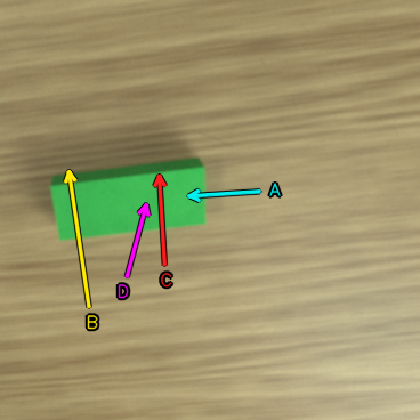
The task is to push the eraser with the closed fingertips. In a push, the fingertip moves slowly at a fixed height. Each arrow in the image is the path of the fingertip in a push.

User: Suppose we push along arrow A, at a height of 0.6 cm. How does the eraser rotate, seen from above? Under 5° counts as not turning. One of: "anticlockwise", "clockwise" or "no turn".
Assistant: no turn
